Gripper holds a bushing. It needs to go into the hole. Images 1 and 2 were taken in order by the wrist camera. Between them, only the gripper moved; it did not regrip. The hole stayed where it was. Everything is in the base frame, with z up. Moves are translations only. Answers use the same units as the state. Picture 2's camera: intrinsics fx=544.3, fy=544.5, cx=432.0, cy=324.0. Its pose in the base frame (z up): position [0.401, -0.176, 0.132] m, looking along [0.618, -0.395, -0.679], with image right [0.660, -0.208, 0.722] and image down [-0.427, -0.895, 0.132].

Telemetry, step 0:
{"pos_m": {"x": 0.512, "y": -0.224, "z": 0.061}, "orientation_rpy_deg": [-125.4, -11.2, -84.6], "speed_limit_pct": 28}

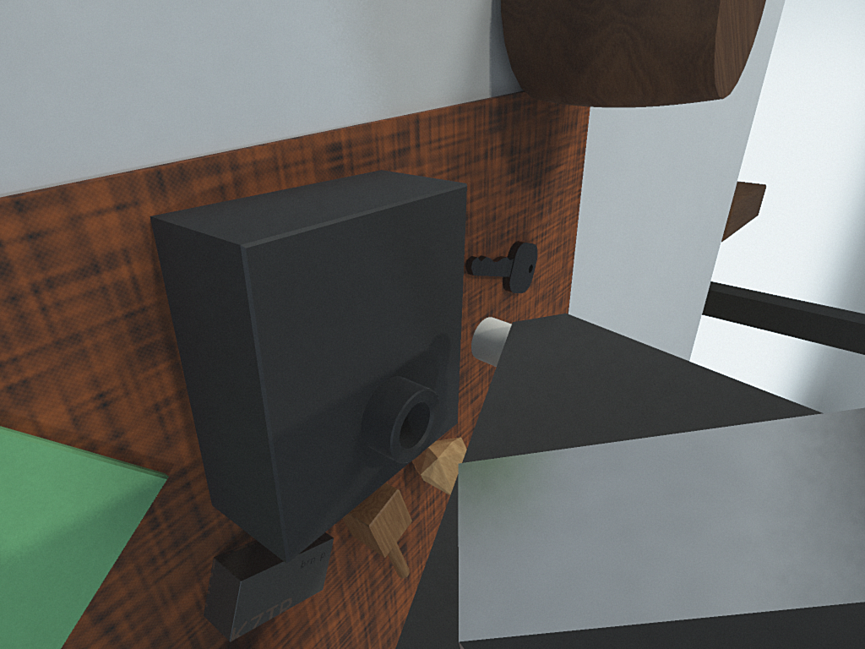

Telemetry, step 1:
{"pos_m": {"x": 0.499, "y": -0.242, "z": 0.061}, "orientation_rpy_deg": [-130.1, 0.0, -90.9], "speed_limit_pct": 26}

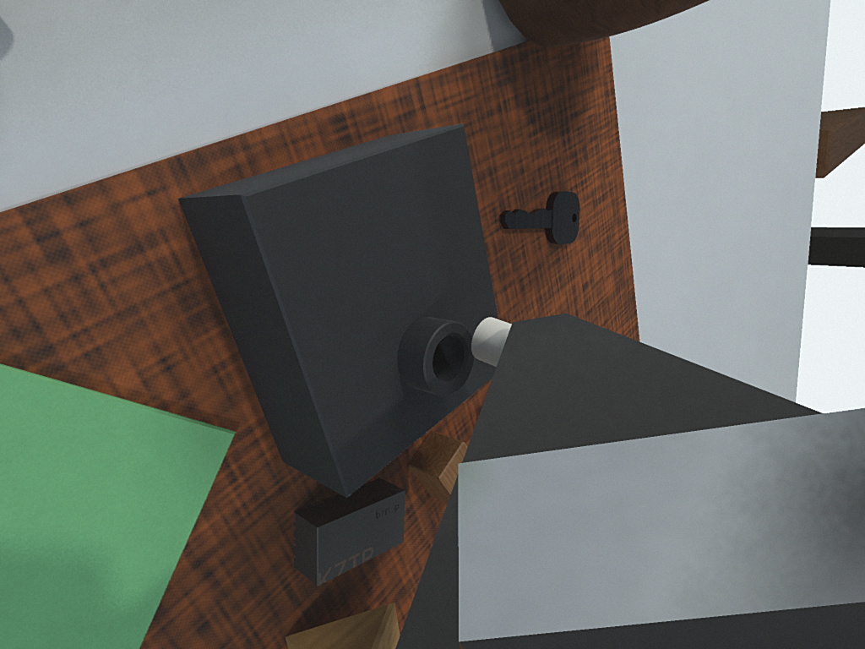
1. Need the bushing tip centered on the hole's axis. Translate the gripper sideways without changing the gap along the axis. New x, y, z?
{"x": 0.490, "y": -0.245, "z": 0.061}
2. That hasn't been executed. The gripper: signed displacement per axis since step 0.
{"x": -0.013, "y": -0.018, "z": 0.000}
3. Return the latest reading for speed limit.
26%
